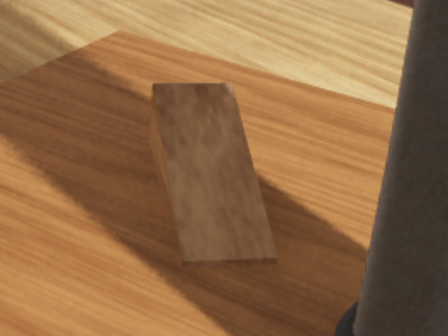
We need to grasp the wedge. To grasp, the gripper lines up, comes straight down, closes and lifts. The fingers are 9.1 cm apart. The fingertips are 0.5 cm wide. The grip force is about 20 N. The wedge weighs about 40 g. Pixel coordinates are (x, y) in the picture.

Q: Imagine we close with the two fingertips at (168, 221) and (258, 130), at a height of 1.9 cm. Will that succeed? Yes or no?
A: No
